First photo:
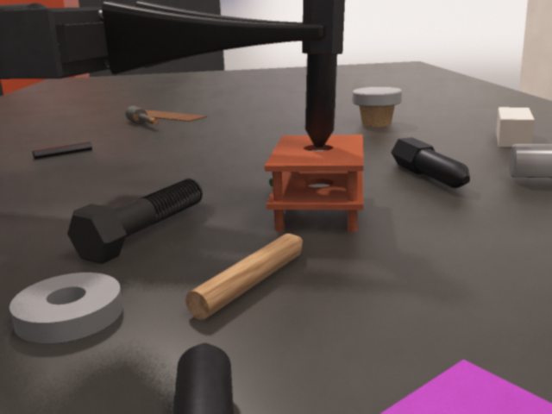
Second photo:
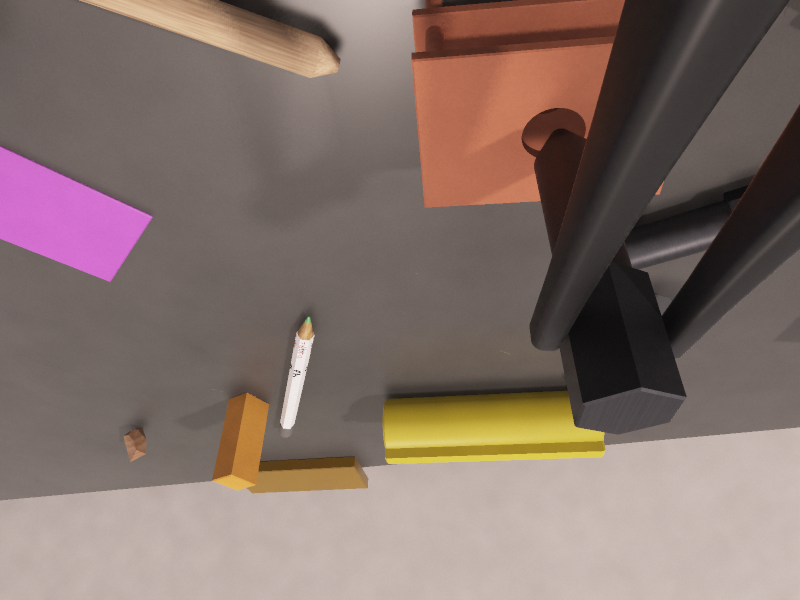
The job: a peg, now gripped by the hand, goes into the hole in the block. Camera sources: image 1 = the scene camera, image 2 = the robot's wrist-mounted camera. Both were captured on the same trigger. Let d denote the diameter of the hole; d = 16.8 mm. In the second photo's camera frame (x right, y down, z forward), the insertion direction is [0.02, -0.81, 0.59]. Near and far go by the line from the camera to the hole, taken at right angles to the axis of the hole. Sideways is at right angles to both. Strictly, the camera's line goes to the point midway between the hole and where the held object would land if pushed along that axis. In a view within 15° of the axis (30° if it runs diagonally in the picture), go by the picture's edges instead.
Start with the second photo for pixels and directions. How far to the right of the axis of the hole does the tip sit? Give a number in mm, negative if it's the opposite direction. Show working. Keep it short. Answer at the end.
Tip at (559, 135), hole at (553, 134)
Gap along the axis ≈ 0.3 mm
Pushed straight in, it lands at (559, 135)
Its miss has a component of 5.7 px to the right
Scale that way ≈ 3.93 px/mm
Offset = 5.7 / 3.93 = 1.5 mm
So: 1.5
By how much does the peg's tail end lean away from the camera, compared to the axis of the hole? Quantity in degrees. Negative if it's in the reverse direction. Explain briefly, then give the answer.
If it were straight, the peg would be seen about 40° from end-on
It's seen about 43° from end-on
Its tail end leans 43 - 40 = 3° further from the camera, so its tip points nearer to the camera
So: 3
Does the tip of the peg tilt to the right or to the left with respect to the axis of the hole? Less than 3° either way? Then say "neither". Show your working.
Tip at (559, 135)
50 mm back along its center line: (597, 288)
If it were straight, that would be at (590, 282)
The difference has a component of 5.8 px to the right
At about 4.78 px/mm, that's 5.8 / 4.78 = 1.2 mm
Its tail end leans asin(1.2 / 50) = 1° that way, so its tip points to the left
So: neither
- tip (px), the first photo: (319, 146)
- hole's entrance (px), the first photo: (318, 147)
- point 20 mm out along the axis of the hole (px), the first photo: (317, 111)
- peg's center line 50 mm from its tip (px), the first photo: (322, 54)
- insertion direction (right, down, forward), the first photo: [0.04, 0.94, 0.33]
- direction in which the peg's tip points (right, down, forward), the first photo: [-0.01, 0.95, 0.30]
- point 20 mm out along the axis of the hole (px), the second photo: (563, 186)
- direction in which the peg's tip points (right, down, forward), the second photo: [-0.02, -0.83, 0.56]
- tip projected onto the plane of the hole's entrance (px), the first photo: (319, 147)
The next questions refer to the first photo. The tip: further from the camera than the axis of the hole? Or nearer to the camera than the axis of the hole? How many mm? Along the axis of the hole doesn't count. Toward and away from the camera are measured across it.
further, 1.5 mm
